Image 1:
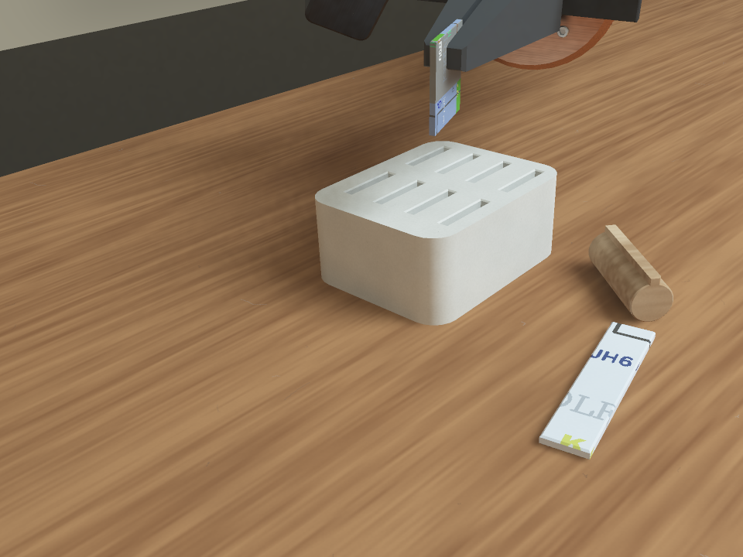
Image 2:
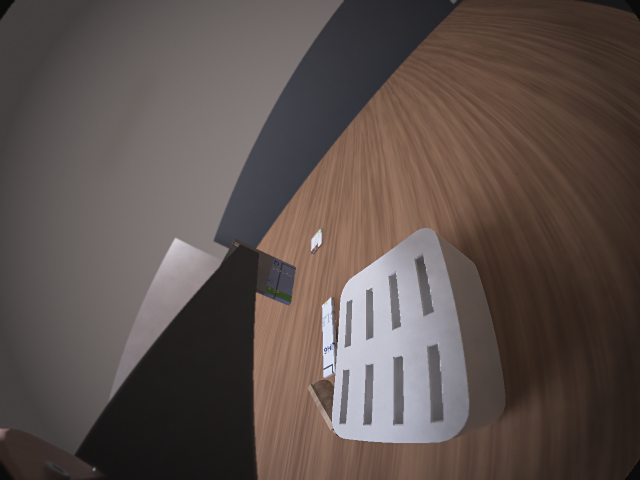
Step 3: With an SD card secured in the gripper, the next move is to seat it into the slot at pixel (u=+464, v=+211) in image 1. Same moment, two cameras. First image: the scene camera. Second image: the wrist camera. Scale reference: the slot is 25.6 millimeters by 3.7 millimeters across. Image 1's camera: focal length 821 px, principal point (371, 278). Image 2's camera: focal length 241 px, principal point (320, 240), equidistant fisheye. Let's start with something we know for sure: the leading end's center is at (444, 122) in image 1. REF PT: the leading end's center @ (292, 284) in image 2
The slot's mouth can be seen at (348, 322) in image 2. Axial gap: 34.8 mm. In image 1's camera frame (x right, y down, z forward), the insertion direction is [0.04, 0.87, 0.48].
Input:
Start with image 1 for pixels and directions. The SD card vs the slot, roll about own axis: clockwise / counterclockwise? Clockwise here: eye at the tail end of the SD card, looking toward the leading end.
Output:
Counterclockwise
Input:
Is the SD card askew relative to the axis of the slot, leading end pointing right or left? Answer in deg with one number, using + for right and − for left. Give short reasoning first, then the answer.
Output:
Leading end at (444, 122)
30 mm back along its center line: (446, 36)
If it were straight, that would be at (444, 33)
The difference has a component of 1.9 px right
At about 3.09 px/mm, that's 1.9 / 3.09 = 0.6 mm
Its tail end leans asin(0.6 / 30) = 1° that way, so its leading end points left
Answer: -1
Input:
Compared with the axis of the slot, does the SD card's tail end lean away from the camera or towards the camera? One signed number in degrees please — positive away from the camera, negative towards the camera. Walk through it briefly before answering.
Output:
Leading end at (444, 122)
30 mm back along its center line: (446, 36)
If it were straight, that would be at (444, 33)
The difference has a component of 2.1 px towards the camera
At about 0.7 px/mm, that's 2.1 / 0.7 = 3.0 mm
Its tail end leans asin(3.0 / 30) = 6° that way, so its leading end points away from the camera
Answer: -6
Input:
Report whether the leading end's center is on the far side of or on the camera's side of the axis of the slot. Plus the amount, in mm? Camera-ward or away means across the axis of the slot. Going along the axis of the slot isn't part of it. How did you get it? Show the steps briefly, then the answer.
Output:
Image 1: leading end at (444, 122), slot at (464, 211)
Image 2: leading end at (292, 284), slot at (348, 322)
Let g be the gap along the axis, d the offset away from image 1's camera, and s the offset to the right in image 1
s ≈ -7.1 mm
In image 1 it looks 30.8 mm out along the axis: 0.91 g + 0.41 d + 0.01 s = 30.8
In image 2 it looks 28.3 mm out along the axis: 0.83 g - 0.51 d + 0.23 s = 28.3
Solving: g = 34.8 mm, d = -2.0 mm
Answer: Camera's side, 2.0 mm
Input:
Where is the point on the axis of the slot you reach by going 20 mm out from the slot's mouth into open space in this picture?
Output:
(465, 160)
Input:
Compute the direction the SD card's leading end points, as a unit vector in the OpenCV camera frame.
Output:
[0.03, 0.82, 0.57]
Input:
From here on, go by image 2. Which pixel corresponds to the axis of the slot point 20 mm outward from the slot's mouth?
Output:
(314, 310)
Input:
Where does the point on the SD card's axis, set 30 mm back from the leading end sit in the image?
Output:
(230, 256)
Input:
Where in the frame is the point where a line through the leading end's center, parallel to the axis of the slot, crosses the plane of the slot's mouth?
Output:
(354, 308)
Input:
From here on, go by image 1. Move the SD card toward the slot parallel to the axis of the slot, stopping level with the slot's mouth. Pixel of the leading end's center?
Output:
(444, 214)
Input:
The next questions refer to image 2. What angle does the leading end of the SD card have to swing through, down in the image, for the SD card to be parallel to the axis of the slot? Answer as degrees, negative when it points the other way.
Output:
-1
